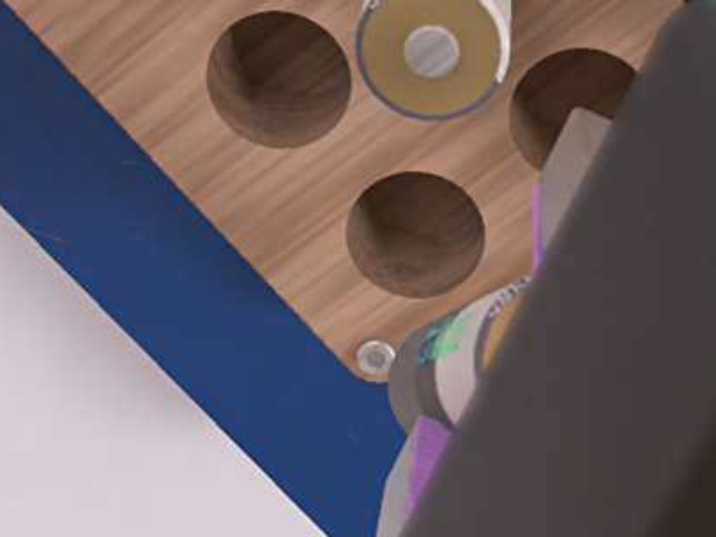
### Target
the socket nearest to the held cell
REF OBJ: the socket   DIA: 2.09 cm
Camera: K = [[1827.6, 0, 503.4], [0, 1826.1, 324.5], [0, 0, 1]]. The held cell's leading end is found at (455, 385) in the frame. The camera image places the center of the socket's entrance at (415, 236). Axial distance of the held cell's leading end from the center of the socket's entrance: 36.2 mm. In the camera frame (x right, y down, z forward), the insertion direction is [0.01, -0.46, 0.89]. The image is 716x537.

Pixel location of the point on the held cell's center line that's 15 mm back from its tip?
(475, 381)
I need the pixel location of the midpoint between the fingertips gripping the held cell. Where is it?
(529, 328)
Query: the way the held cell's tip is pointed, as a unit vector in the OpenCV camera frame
[-0.19, 0.07, 0.98]
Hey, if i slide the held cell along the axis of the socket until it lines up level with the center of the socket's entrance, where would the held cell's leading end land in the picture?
(464, 267)
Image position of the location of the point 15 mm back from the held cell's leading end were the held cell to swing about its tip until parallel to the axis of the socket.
(451, 444)
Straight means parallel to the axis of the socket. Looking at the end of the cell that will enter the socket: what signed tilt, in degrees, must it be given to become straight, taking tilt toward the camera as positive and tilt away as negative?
32°
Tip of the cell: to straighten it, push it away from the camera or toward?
Toward
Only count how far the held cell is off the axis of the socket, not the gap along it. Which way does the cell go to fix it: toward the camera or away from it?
Toward the camera, 4.4 mm.
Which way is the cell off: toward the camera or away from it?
Away from the camera, 4.4 mm.
